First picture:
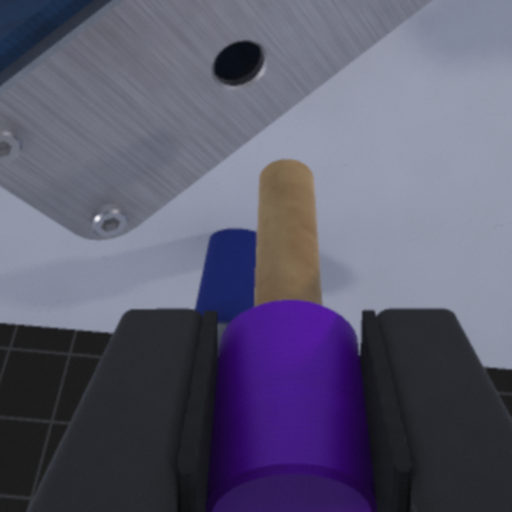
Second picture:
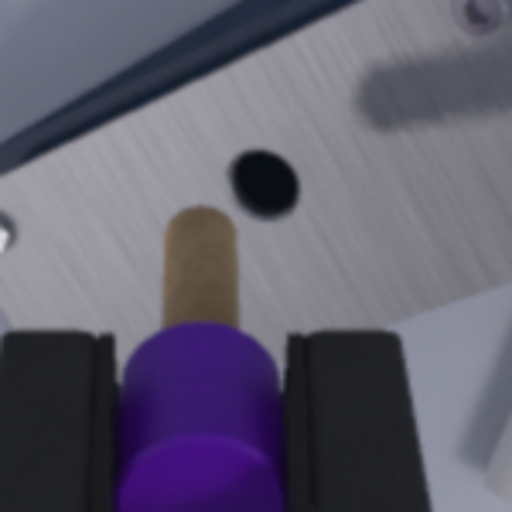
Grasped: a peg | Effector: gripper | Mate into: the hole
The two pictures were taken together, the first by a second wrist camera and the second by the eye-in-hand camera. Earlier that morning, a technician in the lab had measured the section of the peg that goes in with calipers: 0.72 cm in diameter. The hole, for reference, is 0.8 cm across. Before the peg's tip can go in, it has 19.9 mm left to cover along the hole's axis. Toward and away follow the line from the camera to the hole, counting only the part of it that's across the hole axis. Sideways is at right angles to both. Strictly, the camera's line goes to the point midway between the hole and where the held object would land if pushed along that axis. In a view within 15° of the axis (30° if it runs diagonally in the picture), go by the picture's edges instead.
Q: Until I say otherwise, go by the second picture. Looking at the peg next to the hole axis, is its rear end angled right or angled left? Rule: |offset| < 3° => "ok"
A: right
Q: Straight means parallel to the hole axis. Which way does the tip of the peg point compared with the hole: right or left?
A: Left
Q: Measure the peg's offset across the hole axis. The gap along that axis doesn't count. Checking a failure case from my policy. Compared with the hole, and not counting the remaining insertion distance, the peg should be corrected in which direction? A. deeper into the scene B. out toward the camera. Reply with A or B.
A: A
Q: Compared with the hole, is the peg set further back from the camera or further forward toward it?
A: Further forward
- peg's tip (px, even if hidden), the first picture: [286, 175]
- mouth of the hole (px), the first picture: [240, 65]
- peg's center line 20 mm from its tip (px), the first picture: [288, 303]
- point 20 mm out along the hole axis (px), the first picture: [289, 151]
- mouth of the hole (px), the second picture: [262, 185]
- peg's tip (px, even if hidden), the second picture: [200, 231]
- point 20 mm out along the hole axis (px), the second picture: [197, 268]
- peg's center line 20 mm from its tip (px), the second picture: [200, 351]
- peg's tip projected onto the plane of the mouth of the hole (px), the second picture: [266, 152]
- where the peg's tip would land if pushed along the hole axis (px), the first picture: [238, 88]
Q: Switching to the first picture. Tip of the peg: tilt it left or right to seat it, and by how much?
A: Left by 18°
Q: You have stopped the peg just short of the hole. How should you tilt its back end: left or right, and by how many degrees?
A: Right, 18°
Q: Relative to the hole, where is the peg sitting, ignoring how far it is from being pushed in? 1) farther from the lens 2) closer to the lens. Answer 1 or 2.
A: 1
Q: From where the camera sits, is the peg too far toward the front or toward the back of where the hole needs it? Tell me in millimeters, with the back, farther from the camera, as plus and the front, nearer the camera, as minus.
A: +3.7 mm
